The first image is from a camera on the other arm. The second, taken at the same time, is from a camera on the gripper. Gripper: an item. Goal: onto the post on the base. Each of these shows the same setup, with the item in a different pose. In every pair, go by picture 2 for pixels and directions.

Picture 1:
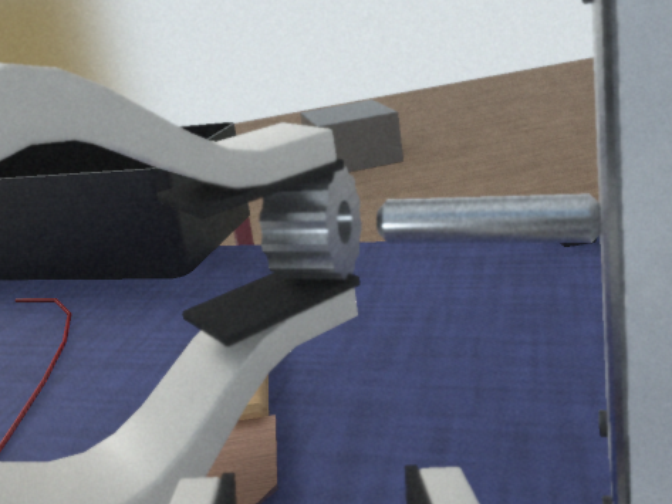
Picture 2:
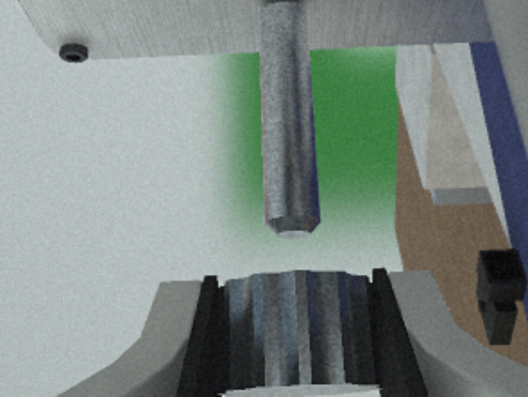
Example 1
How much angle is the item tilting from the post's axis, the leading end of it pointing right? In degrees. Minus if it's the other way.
0
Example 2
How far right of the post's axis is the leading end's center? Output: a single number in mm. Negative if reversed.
-0.1
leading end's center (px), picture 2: [295, 285]
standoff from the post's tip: 7.3 mm

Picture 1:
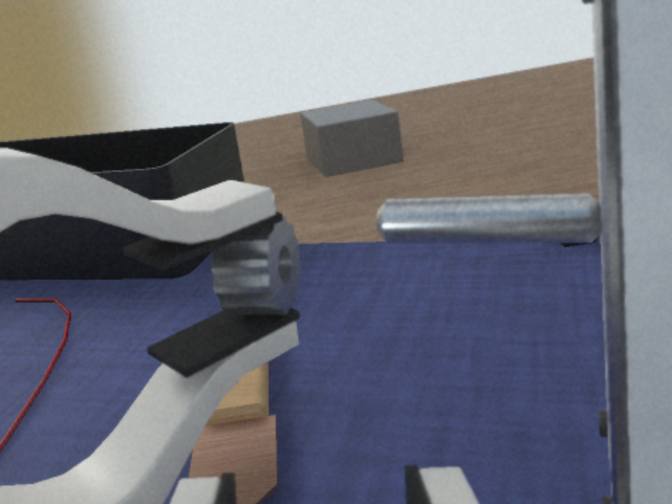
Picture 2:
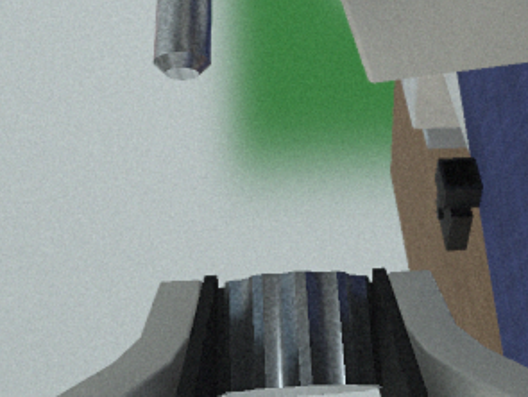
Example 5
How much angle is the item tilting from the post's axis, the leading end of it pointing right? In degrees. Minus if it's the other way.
-1
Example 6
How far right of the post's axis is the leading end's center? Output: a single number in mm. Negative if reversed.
16.7
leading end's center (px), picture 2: [294, 286]
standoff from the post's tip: 28.5 mm

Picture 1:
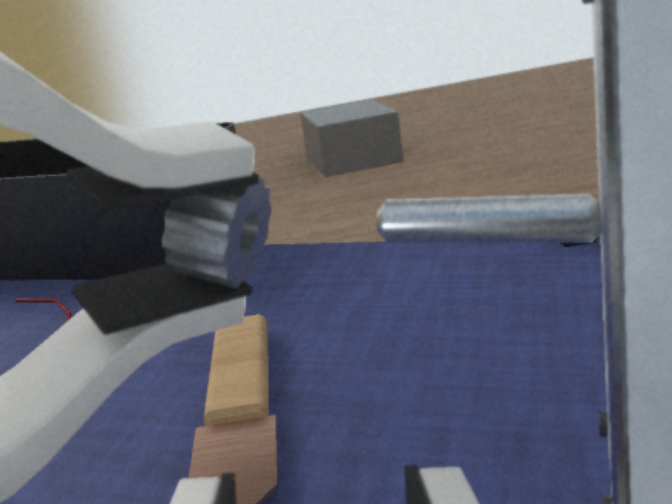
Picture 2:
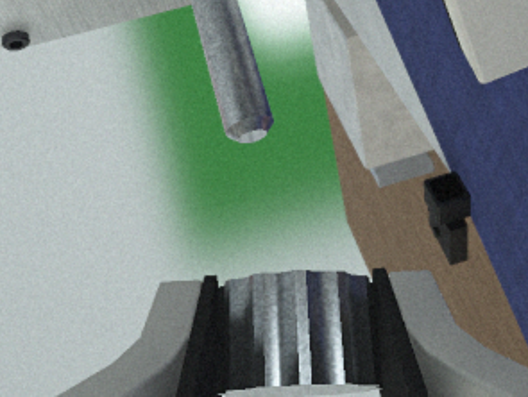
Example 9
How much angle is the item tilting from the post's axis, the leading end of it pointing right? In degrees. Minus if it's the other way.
14
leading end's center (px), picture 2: [295, 285]
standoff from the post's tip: 26.2 mm
